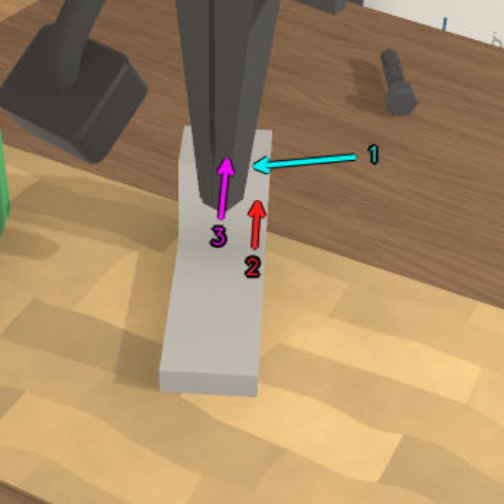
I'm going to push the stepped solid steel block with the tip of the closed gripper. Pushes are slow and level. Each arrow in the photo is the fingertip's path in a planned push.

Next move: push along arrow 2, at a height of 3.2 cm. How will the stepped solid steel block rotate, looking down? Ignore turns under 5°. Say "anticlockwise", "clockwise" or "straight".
anticlockwise
